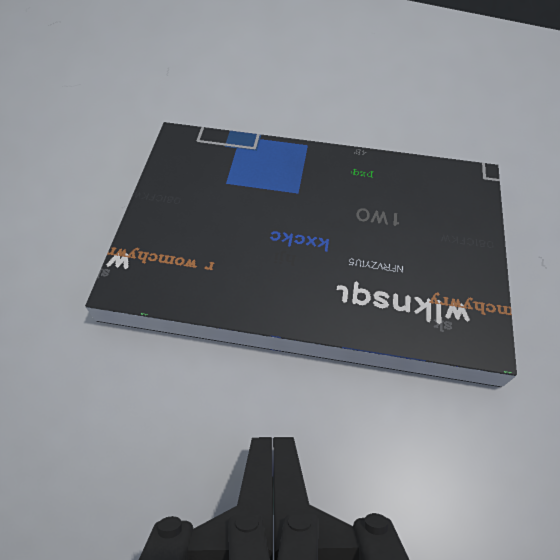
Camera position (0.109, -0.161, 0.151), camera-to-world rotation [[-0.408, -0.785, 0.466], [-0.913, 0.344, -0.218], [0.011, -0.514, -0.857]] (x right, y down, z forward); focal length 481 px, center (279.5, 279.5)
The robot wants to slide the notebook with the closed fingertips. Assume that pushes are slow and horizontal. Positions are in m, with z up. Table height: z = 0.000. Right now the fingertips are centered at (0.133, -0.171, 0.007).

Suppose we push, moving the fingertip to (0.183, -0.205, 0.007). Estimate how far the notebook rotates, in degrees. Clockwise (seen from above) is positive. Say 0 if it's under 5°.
0
